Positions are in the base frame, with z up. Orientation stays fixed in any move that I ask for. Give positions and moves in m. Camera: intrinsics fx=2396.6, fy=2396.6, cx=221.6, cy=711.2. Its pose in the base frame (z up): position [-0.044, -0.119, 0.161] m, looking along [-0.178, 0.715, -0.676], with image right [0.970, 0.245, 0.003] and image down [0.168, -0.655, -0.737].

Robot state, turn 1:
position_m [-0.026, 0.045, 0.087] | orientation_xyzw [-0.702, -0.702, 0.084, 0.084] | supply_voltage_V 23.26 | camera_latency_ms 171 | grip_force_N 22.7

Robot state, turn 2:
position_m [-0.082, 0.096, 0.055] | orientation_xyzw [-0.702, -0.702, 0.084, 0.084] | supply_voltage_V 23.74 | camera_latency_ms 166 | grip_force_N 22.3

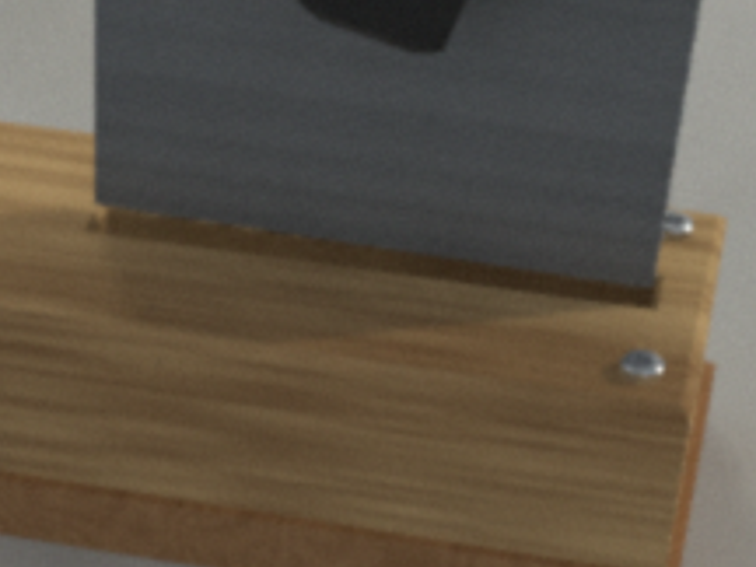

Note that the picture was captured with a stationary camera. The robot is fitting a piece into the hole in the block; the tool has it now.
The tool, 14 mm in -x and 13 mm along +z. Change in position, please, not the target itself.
[-0.014, 0.000, 0.013]

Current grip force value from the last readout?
22.3 N

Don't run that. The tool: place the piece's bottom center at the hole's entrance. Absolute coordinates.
[-0.082, 0.096, 0.053]

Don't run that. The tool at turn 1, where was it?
[-0.026, 0.045, 0.087]
